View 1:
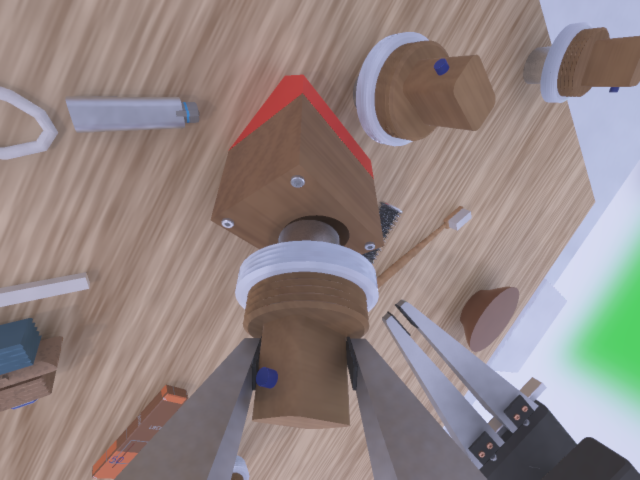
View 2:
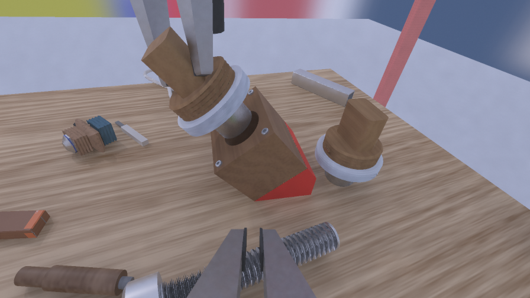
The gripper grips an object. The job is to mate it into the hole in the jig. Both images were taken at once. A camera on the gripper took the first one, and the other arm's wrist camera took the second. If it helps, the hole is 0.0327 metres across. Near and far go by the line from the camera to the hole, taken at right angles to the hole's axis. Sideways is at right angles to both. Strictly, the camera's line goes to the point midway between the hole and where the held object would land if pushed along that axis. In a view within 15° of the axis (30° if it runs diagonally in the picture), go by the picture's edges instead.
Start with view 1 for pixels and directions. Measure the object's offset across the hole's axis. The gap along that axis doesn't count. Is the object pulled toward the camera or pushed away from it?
pulled
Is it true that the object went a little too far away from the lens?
No
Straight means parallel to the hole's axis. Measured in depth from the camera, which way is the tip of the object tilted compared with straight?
Away from the camera
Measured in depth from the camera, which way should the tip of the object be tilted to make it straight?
Toward the camera
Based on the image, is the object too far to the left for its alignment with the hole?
Yes
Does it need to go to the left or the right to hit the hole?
right
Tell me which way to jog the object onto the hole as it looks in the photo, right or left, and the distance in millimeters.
Right, 3.1 millimeters
